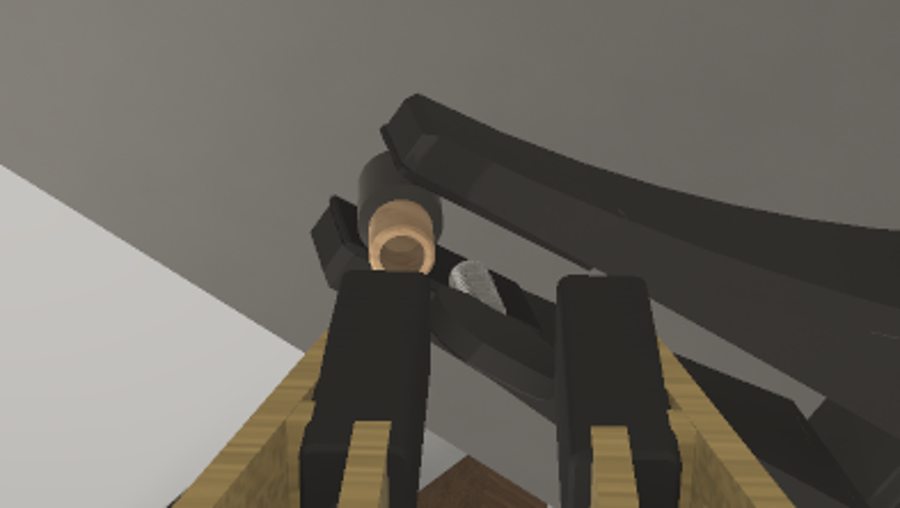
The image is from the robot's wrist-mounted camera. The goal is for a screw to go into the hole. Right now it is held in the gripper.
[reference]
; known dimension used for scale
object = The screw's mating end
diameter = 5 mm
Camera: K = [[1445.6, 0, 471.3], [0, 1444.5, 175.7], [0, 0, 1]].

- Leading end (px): (468, 277)
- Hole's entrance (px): (402, 256)
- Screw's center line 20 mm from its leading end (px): (504, 361)
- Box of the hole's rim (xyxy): [379, 235, 425, 277]
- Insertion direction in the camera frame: [-0.07, -0.38, 0.92]
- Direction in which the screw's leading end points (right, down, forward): [-0.19, -0.38, 0.90]
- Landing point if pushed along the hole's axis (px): (463, 243)
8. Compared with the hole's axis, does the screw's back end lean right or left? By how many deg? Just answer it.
Right, 7°
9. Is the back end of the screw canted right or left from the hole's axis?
Right
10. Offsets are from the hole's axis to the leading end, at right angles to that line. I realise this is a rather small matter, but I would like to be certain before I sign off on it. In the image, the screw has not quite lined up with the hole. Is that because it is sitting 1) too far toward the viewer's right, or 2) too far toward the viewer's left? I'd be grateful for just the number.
1
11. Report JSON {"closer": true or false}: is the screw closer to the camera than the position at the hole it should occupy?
{"closer": true}
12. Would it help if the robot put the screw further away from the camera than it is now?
Yes
